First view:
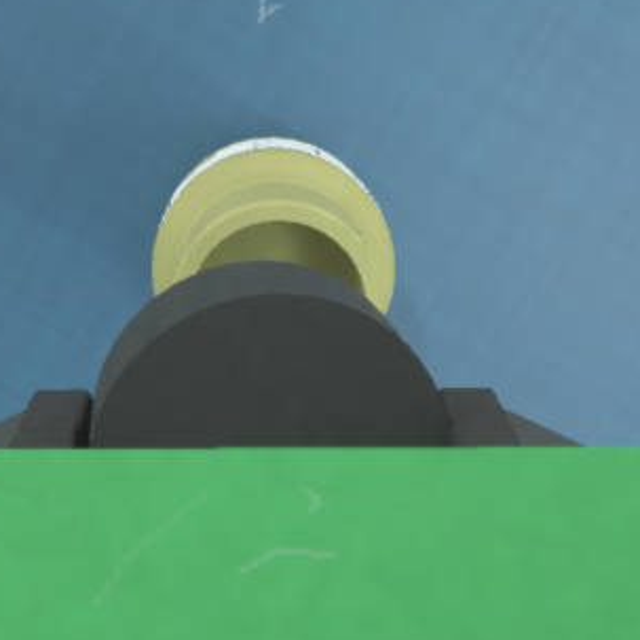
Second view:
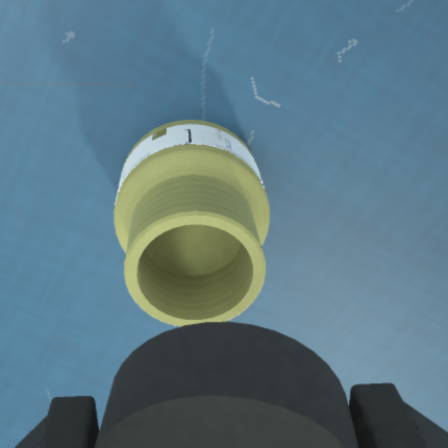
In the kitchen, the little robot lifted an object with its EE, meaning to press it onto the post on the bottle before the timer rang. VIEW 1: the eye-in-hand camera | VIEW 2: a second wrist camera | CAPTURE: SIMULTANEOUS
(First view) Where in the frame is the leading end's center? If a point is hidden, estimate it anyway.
(257, 419)

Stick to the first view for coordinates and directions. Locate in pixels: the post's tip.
(277, 307)

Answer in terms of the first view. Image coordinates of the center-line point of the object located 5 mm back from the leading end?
(262, 436)

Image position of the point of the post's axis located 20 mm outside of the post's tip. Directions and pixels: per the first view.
(282, 347)

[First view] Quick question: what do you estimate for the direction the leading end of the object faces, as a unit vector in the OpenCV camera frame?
[-0.12, -0.25, 0.96]

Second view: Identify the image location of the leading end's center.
(226, 414)

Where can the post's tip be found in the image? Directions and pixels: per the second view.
(194, 274)

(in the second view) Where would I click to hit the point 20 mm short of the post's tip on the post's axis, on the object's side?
(198, 337)

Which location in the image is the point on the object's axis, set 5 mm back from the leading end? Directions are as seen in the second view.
(225, 441)

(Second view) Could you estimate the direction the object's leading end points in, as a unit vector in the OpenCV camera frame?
[0.11, -0.44, 0.89]

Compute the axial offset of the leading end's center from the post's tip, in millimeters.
39.5 mm

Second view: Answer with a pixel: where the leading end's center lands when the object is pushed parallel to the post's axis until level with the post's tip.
(210, 265)

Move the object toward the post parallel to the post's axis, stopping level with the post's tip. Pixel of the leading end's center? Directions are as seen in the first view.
(254, 323)

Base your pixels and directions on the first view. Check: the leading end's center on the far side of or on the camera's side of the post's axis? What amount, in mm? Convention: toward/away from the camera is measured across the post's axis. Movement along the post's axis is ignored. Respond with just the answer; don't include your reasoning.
Far side, 2.1 mm

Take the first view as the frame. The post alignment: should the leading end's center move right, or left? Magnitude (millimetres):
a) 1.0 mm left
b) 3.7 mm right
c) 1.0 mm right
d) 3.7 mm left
b

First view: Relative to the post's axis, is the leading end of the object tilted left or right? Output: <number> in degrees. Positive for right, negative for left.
-6

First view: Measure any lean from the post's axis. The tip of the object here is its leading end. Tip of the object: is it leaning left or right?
Left.

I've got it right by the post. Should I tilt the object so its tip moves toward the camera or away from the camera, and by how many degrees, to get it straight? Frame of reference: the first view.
Tip away from the camera, 2°

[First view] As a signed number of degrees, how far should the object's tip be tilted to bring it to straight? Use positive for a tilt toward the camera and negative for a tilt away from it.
-2°

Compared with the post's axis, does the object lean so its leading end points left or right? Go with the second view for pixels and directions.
Right

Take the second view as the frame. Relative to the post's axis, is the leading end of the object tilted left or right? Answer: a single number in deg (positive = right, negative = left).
+6
